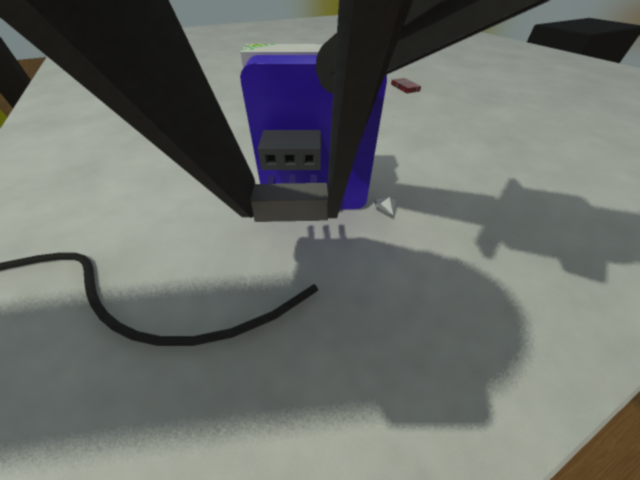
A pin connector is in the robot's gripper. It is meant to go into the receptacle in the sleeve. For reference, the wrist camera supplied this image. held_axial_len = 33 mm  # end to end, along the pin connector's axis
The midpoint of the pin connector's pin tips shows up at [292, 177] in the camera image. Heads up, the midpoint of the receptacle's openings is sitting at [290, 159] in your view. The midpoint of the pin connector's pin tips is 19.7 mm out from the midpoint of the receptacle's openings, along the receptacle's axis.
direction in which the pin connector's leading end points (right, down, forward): [-0.04, -0.68, 0.73]
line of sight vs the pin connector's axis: 29.8°
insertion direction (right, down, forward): [0.00, -0.73, 0.68]
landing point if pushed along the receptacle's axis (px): [294, 159]
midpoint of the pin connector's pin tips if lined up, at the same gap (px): [287, 177]
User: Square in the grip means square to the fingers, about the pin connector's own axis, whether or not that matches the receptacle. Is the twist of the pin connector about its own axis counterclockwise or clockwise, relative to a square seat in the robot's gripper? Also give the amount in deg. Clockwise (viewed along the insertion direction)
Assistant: counterclockwise, 0.1°
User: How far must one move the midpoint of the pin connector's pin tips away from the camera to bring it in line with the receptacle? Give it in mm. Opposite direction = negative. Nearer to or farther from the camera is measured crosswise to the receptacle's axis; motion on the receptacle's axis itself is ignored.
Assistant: 0.7
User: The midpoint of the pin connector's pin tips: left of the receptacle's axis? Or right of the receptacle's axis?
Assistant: right
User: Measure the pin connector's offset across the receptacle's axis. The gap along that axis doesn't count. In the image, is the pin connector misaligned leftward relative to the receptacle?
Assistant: No
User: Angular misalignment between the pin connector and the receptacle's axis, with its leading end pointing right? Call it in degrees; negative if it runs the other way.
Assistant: -1.1
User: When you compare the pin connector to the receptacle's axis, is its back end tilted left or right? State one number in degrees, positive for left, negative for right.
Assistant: -1.1
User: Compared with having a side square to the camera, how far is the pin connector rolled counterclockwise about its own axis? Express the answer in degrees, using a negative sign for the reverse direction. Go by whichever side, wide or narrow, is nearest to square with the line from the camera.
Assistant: 7.3
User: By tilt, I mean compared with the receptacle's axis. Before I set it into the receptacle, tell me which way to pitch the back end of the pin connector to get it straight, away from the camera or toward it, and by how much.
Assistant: Away from the camera by 4.6°
